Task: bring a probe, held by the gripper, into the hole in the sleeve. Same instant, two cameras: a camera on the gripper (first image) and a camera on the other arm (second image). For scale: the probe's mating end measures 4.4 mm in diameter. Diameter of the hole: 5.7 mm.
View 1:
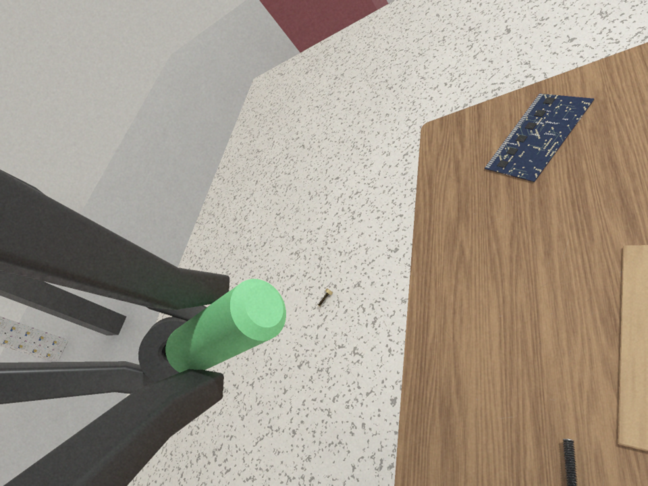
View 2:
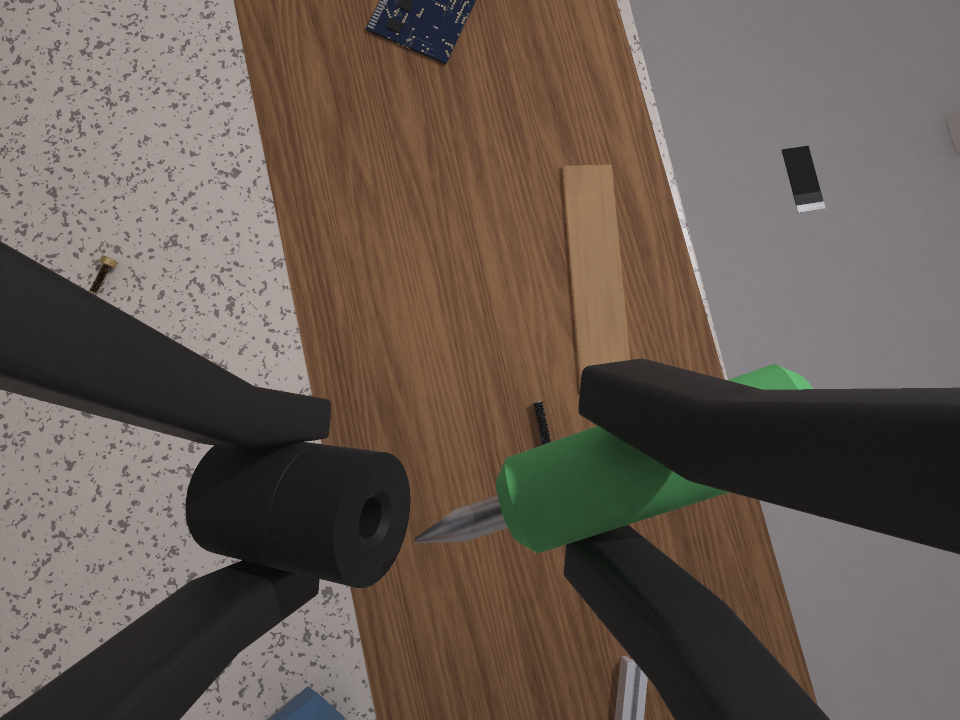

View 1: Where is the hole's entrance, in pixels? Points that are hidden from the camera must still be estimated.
(172, 352)

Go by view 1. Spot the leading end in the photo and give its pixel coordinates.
(169, 361)

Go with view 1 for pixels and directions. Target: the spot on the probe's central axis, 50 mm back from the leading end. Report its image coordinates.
(260, 307)

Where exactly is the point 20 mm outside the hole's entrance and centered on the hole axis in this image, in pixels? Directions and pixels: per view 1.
(171, 362)

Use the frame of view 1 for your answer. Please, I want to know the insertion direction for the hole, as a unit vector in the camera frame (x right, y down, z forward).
[-0.34, 0.12, 0.93]

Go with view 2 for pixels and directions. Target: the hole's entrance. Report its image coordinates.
(375, 518)

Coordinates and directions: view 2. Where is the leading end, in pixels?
(415, 540)

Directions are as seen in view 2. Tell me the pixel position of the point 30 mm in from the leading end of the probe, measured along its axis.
(635, 466)

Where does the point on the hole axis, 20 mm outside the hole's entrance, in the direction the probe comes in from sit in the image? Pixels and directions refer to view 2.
(512, 544)

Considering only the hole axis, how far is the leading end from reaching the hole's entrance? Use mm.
6.3 mm

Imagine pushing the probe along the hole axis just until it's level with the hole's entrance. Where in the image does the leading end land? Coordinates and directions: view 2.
(374, 532)

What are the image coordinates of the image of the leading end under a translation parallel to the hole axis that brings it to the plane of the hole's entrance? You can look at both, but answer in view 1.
(169, 358)

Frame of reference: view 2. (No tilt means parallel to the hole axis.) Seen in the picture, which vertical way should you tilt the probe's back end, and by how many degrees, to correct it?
Down, 27°

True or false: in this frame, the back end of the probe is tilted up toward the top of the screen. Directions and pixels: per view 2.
True

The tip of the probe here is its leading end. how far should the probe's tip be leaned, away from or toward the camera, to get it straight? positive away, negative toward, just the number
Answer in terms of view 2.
+5°

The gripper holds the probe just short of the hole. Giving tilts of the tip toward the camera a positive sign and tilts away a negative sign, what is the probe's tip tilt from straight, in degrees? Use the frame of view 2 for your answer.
+5°

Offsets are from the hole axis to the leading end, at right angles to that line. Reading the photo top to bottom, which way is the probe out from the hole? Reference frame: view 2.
Toward the bottom

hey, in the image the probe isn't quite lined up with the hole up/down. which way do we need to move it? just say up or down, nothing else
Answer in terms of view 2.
up

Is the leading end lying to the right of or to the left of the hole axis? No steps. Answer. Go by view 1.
left

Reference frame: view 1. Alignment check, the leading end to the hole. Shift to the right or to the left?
right

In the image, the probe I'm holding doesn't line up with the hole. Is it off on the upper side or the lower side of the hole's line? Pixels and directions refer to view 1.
lower

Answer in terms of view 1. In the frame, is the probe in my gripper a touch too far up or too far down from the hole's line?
down
